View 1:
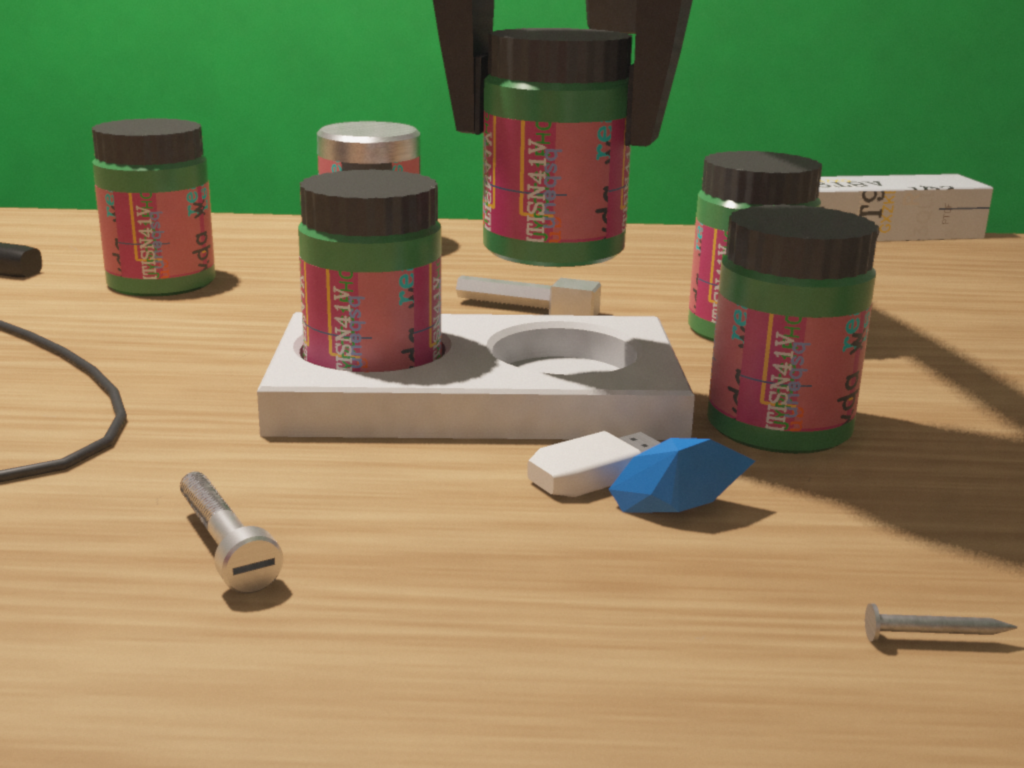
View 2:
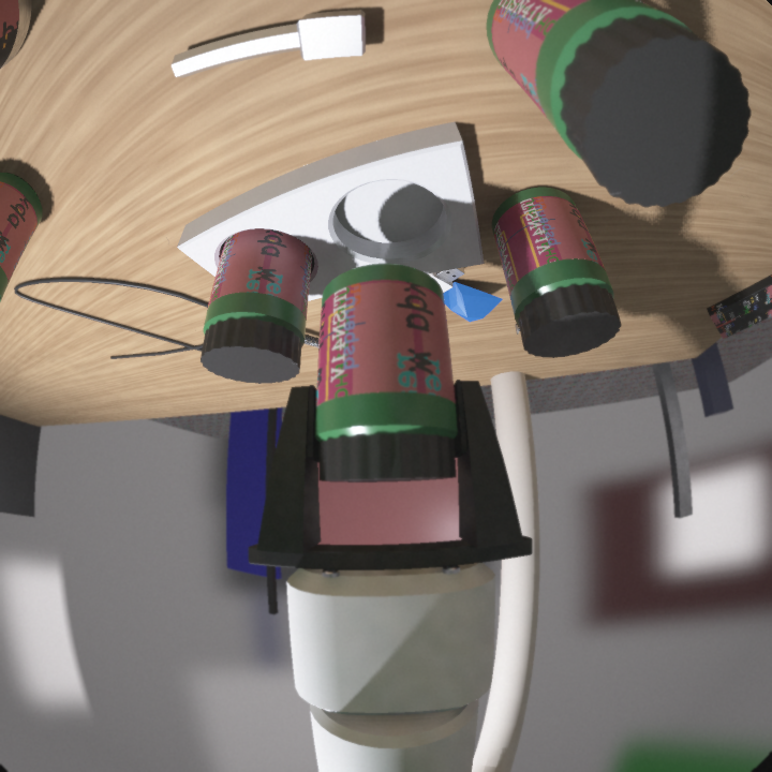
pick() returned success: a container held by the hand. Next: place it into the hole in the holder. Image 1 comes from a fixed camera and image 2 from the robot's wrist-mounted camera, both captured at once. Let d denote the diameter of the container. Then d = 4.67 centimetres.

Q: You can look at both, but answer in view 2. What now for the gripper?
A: Move the container 4 mm right and 3 mm toward the camera. Then guide it straight in.
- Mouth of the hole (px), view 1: (564, 346)
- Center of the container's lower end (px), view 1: (553, 249)
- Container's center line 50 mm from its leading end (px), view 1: (558, 94)
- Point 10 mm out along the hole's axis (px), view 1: (565, 318)
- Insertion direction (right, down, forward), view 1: [-0.02, 0.93, 0.37]
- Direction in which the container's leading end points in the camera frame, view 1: [-0.02, 0.93, 0.37]
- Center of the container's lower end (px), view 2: (382, 297)
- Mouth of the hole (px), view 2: (390, 227)
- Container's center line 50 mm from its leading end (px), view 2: (386, 425)
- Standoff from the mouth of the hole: 35 mm
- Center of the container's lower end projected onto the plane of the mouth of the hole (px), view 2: (380, 232)
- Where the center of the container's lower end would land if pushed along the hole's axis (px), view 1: (550, 347)
